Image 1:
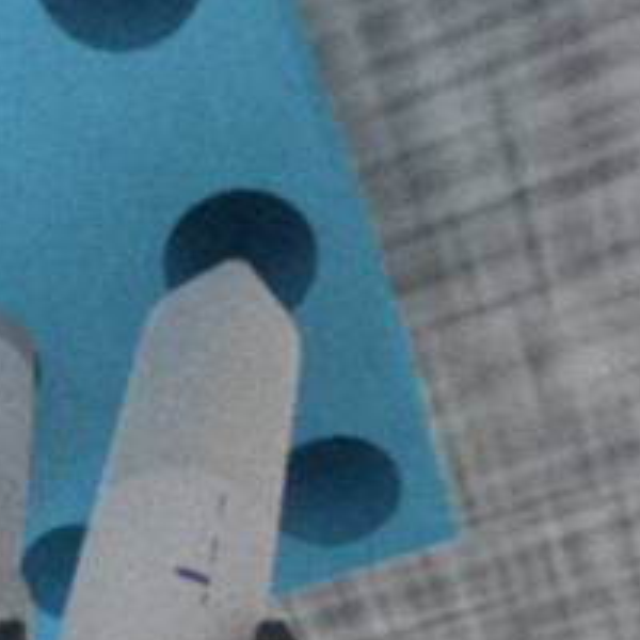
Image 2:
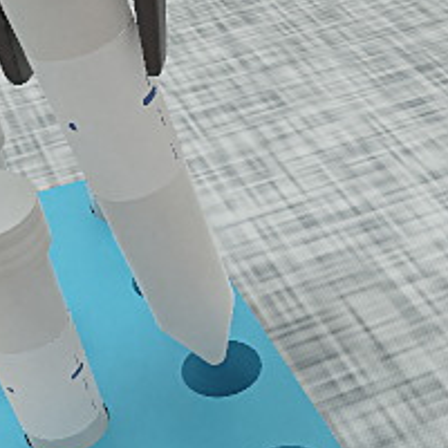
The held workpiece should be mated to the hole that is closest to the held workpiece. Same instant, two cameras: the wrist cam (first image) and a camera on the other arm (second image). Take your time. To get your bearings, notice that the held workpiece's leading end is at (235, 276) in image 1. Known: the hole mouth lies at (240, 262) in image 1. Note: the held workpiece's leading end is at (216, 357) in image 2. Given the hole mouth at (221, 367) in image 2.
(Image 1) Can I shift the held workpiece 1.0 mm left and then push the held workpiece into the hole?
Not yet. That move goes the wrong way. Tilt the held workpiece's tail end 9 degrees right, pivoting on its tip. Shift the held workpiece 1.0 mm right. Then guide it straight in.
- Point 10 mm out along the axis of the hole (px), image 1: (244, 297)
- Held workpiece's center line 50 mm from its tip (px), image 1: (190, 497)
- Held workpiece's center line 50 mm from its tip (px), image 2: (150, 202)
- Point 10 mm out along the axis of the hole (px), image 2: (216, 340)
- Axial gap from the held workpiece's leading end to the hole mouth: 4.0 mm
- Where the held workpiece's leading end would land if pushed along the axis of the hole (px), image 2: (218, 368)
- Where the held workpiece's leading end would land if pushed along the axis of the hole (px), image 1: (233, 263)
